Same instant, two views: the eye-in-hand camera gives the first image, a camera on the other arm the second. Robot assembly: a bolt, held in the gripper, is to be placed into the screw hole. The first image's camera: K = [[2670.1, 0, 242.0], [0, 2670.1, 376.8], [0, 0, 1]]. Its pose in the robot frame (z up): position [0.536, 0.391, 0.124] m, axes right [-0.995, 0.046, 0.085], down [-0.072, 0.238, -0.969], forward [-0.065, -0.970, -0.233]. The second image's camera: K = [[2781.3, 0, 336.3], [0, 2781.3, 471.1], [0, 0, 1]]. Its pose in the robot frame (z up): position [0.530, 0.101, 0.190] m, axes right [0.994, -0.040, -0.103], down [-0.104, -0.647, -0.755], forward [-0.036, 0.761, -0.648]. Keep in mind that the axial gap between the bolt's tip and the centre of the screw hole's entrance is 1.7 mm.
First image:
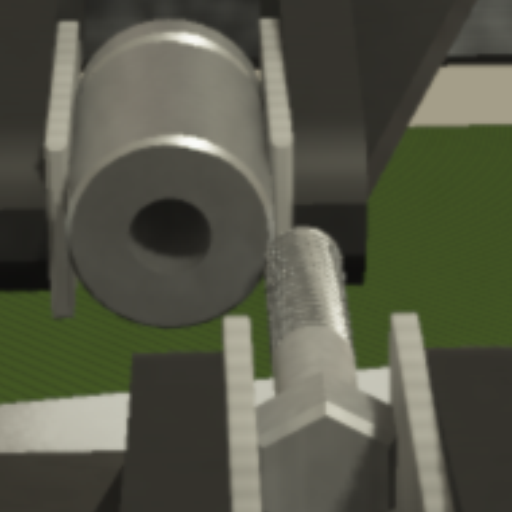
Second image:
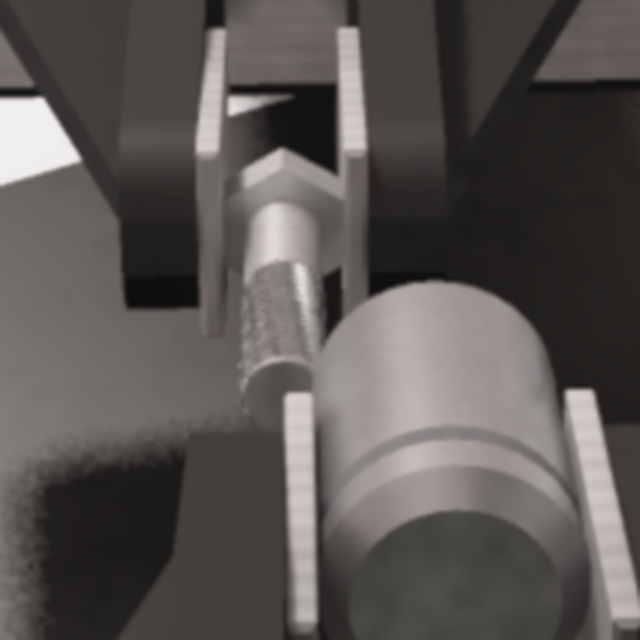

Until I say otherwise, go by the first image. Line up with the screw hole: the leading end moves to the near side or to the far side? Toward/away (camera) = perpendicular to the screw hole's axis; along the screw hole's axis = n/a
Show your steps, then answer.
The first image: leading end at (302, 261), screw hole at (169, 236)
The second image: leading end at (282, 397), screw hole at (432, 390)
Let g be the gap along the axis, d the offset away from the first image's camera, and s the offset to the right in the first image
s ≈ 8.4 mm
In the first image it looks 1.6 mm out along the axis: 0.41 g + 0.91 d - 0.05 s = 1.6
In the second image it looks 0.5 mm out along the axis: 0.43 g - 0.89 d + 0.13 s = 0.5
Solving: g = 1.7 mm, d = 1.5 mm
=> Near side
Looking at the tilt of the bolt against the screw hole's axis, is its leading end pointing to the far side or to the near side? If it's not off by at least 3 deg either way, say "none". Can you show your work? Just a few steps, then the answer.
If it were straight, the bolt would be seen about 25° from end-on
It's seen about 25° from end-on
Its back end leans 25 - 25 = 0°
=> none
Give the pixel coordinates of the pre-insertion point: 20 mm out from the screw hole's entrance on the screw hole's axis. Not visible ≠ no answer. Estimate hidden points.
(170, 377)
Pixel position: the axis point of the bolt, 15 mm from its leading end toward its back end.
(313, 366)
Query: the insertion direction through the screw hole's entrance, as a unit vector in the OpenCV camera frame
[-0.02, -0.45, 0.89]
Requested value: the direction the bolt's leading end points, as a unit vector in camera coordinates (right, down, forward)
[-0.02, -0.45, 0.89]
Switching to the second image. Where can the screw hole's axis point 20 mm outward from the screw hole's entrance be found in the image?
(417, 252)
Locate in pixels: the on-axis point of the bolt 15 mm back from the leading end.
(283, 291)
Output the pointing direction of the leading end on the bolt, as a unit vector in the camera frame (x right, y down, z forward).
[0.02, 0.46, -0.89]
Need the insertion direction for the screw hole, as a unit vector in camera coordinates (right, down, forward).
[0.02, 0.46, -0.89]
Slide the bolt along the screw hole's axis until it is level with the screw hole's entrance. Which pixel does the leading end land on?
(282, 410)
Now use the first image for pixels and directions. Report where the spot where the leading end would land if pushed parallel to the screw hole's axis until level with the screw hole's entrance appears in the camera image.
(300, 250)
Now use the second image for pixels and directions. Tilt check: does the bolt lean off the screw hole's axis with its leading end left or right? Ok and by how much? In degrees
0 deg
